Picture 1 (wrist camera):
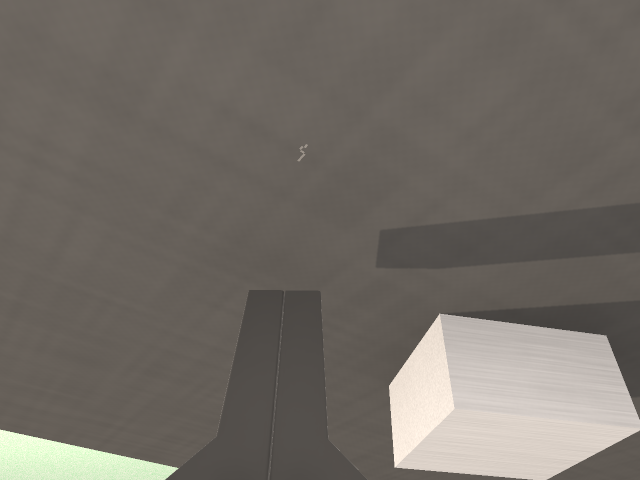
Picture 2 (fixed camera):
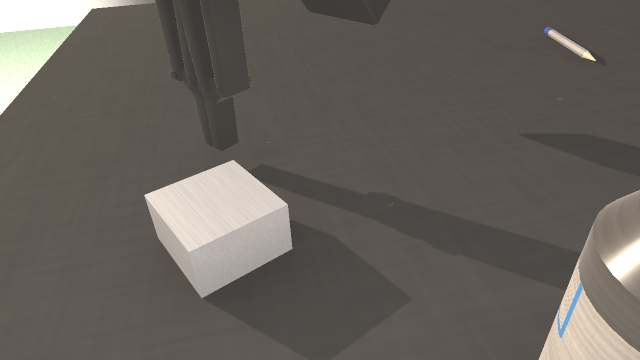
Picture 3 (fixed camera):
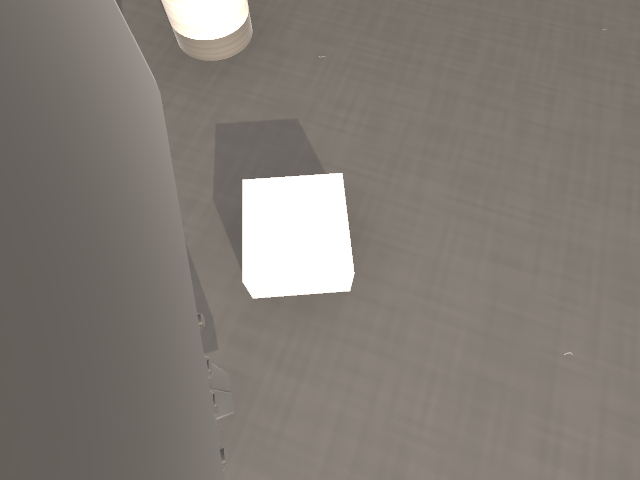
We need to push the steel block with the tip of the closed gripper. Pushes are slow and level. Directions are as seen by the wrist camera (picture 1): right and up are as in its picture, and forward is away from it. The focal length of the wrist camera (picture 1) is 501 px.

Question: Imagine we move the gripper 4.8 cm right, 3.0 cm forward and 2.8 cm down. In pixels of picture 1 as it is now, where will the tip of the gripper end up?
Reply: (462, 391)

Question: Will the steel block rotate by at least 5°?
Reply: No

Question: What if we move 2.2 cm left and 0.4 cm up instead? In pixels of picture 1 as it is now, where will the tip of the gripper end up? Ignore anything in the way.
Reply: (187, 287)

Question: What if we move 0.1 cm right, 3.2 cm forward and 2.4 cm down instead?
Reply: (296, 377)

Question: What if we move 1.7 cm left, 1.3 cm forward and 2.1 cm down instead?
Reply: (219, 384)

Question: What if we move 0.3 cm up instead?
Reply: (286, 296)
